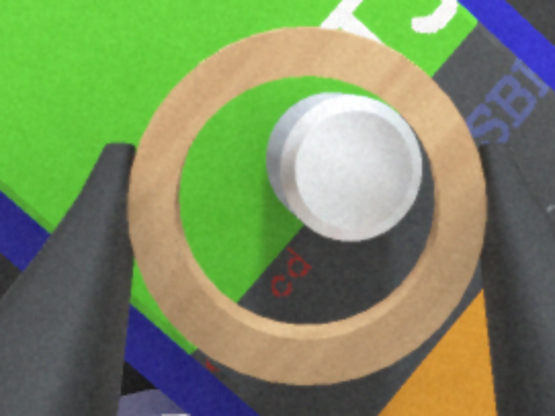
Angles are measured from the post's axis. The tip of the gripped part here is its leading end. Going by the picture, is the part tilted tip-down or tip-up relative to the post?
tip-up

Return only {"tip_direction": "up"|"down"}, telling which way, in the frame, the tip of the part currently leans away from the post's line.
{"tip_direction": "up"}

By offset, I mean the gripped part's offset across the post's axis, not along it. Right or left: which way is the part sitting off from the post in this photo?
left

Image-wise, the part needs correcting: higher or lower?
Higher

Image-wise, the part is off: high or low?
Low

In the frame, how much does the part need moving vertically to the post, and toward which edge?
2.3 mm, toward the top edge

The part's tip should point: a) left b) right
a

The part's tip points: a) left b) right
b

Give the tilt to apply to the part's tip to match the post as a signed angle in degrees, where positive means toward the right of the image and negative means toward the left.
-8.9°
